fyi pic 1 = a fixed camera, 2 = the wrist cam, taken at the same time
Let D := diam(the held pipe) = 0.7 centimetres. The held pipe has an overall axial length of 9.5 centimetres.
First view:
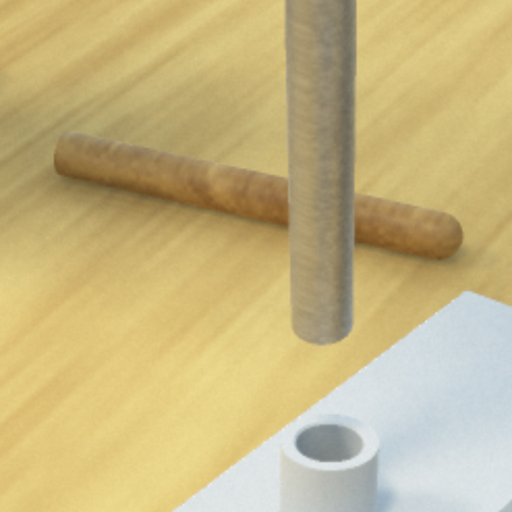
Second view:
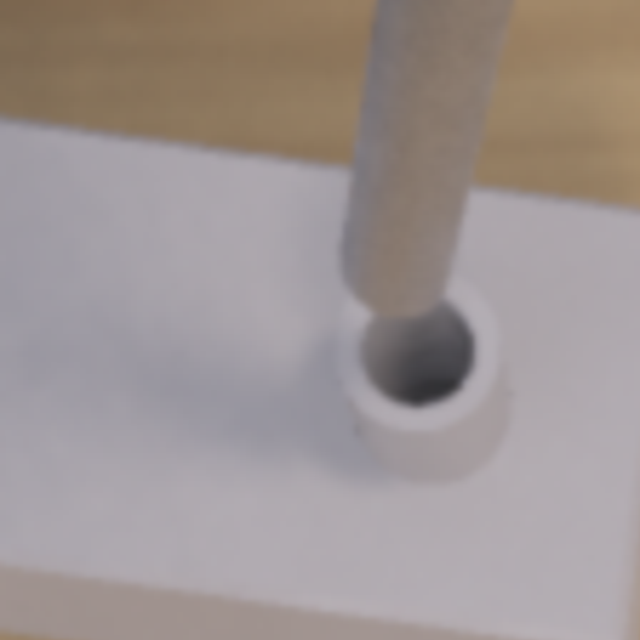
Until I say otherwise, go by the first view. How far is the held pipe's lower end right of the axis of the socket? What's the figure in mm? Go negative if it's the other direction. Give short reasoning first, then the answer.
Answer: Tip at (322, 323), socket at (329, 441)
Gap along the axis ≈ 15.9 mm
Pushed straight in, it lands at (319, 439)
Its miss has a component of 10.5 px left
Scale that way ≈ 8.49 px/mm
Offset = 10.5 / 8.49 = 1.2 mm
Final answer: -1.2
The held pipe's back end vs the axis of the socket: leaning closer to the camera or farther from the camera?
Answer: Closer
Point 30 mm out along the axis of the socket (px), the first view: (336, 214)
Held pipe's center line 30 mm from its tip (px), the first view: (321, 110)
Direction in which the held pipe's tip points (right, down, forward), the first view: [-0.01, 0.67, 0.74]
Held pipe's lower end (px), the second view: (394, 265)
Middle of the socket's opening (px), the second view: (417, 348)
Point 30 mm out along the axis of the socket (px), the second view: (362, 136)
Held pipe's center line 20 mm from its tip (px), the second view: (429, 81)
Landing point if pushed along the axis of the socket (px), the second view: (421, 366)
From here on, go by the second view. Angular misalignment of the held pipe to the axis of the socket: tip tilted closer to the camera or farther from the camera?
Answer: Closer
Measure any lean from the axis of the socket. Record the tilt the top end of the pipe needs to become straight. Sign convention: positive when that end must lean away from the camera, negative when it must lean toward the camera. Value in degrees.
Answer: -2°
